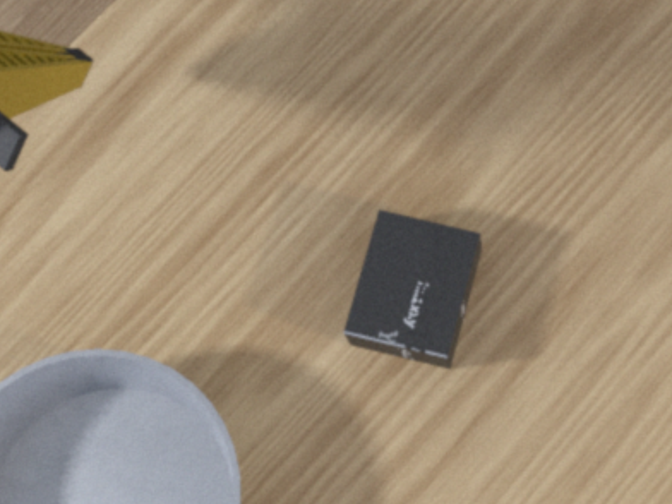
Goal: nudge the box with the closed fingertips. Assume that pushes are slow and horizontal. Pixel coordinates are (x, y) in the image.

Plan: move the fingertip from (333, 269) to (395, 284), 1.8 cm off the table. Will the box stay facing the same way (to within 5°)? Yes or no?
Yes
